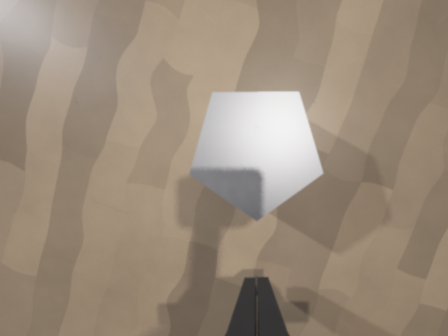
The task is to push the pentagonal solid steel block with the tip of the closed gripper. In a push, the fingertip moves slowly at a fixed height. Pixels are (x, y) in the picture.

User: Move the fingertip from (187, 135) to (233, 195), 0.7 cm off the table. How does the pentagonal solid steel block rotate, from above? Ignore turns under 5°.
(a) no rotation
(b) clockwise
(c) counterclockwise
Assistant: c
